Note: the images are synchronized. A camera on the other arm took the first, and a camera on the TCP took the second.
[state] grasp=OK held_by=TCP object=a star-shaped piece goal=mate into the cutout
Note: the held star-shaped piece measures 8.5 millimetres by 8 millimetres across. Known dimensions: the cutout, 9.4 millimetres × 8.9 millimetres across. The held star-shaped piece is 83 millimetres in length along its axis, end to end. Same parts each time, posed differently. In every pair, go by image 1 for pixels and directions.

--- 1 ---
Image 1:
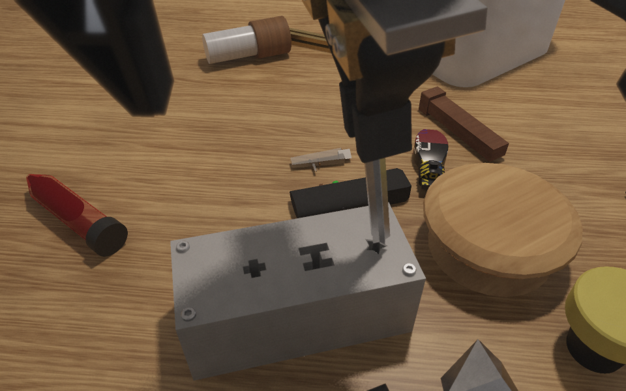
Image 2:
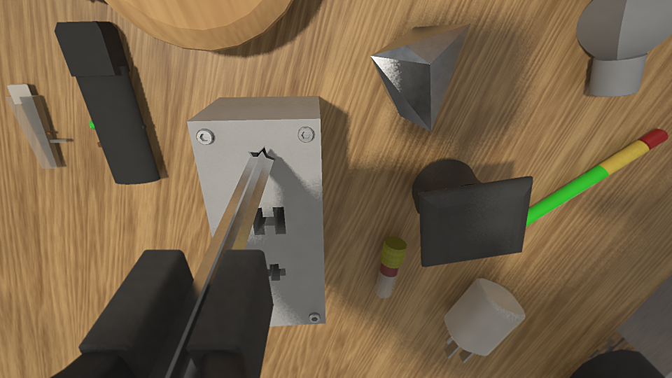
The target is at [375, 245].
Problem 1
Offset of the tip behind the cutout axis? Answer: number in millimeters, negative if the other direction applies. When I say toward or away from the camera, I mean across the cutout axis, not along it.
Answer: -0.4
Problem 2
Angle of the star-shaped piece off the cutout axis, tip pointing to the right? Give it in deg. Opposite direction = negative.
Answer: 8
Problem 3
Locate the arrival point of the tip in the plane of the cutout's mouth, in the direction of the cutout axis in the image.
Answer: [379, 246]

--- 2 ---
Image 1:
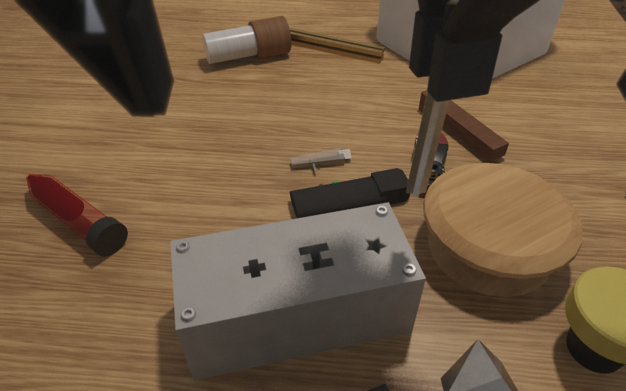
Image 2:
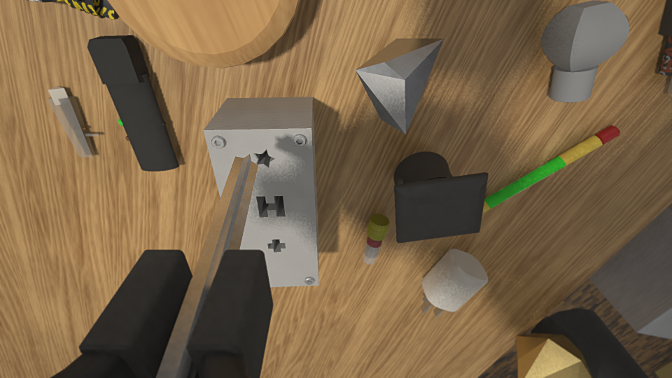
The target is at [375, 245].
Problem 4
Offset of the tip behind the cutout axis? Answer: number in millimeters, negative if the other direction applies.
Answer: 7.3
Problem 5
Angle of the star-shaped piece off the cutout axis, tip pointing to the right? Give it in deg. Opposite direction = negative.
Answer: -2
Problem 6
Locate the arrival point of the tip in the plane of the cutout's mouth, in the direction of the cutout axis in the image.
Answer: [405, 238]

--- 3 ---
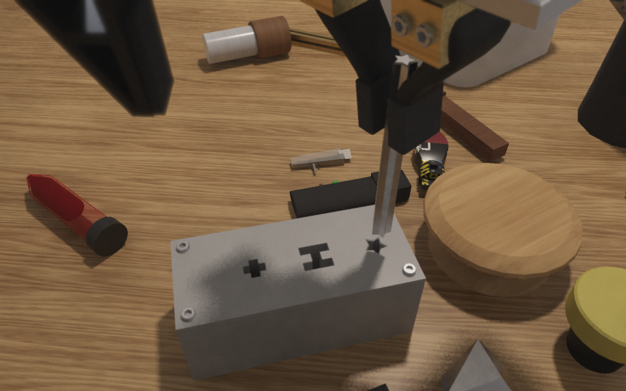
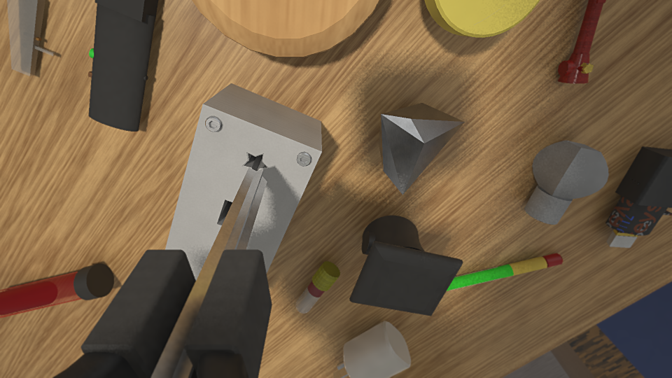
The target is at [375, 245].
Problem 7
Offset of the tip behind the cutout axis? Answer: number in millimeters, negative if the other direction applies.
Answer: -1.7
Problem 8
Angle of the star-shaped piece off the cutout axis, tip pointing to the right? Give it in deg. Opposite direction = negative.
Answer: 0
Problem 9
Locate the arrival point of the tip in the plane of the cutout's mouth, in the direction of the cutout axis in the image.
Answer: [378, 248]

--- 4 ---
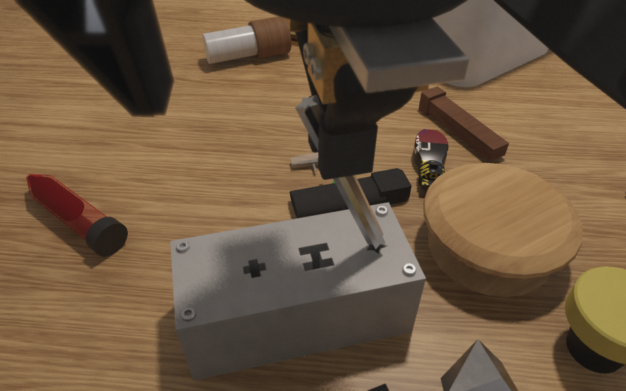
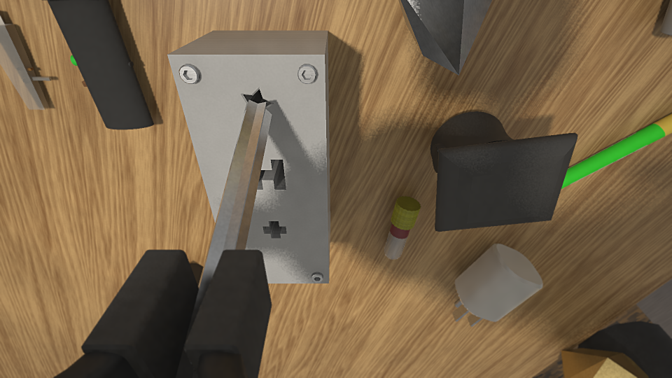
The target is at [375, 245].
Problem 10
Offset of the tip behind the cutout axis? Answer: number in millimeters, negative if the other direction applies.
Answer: -1.4
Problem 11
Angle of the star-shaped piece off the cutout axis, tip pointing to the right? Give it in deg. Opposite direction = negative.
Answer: 21
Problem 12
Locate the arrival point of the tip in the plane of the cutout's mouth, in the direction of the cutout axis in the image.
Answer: [376, 247]

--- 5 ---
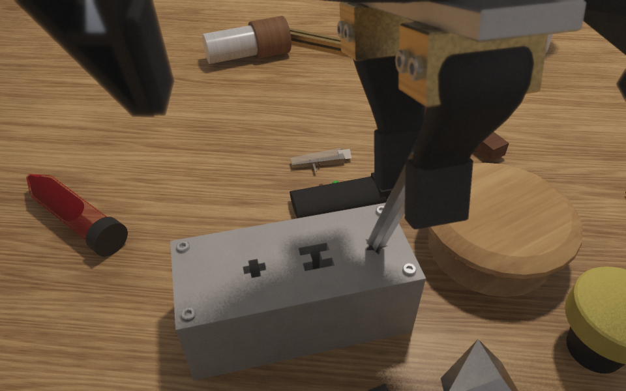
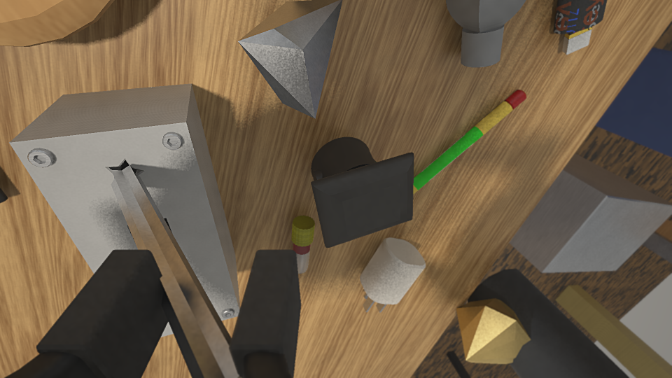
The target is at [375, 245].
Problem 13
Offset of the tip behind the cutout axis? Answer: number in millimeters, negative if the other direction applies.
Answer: 0.1
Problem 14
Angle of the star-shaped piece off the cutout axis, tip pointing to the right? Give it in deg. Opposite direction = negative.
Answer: -8
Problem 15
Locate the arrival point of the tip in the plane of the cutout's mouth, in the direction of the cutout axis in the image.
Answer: [375, 245]
